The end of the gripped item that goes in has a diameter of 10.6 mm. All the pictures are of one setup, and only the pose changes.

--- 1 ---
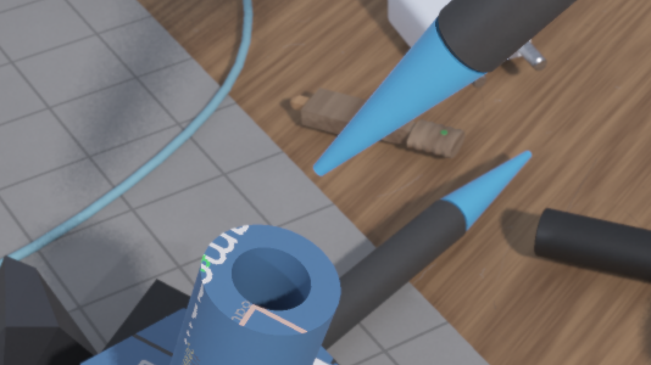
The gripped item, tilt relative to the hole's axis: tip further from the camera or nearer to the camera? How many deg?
6° nearer
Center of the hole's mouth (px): [271, 278]
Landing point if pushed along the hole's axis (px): [278, 280]
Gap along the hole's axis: 27.0 mm

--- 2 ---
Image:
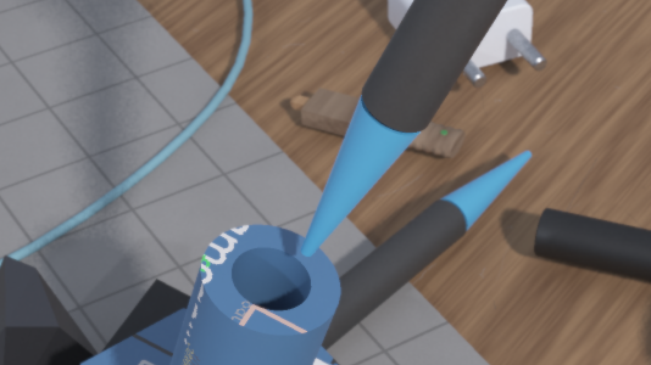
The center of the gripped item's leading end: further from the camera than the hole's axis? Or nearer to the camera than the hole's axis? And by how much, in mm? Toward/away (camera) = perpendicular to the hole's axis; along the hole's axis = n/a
2.3 mm further
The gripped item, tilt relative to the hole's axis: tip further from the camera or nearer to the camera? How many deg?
5° nearer
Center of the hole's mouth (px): [271, 278]
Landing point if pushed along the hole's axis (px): [297, 276]
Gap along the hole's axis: 6.5 mm

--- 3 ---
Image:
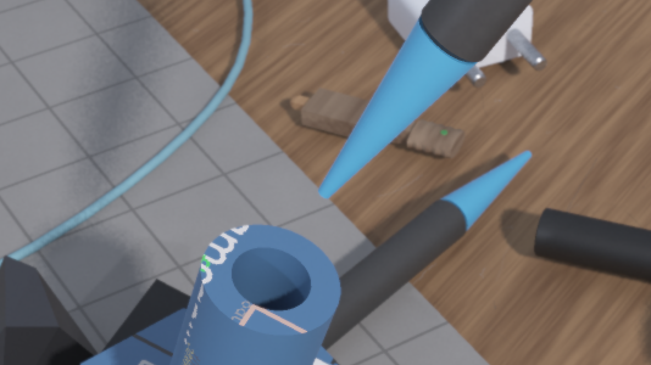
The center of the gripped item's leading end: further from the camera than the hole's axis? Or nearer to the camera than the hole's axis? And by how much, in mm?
0.9 mm nearer
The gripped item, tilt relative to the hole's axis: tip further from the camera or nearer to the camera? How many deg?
13° nearer
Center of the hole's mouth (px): [271, 278]
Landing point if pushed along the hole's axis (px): [288, 288]
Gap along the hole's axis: 23.6 mm

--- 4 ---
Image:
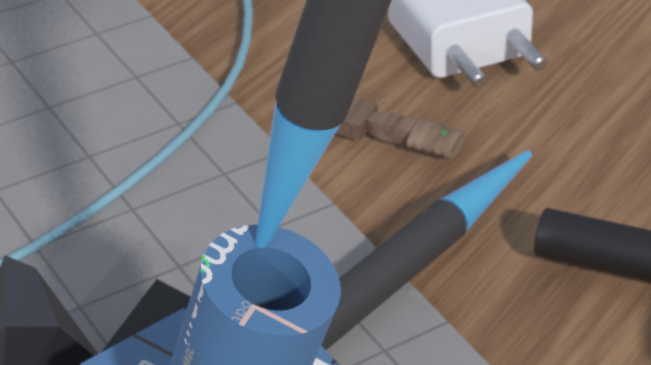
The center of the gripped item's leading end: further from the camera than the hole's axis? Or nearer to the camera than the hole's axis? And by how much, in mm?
6.6 mm further
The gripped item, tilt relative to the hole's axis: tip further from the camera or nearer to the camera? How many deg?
1° further
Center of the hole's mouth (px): [271, 278]
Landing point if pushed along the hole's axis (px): [261, 243]
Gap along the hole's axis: 0.2 mm
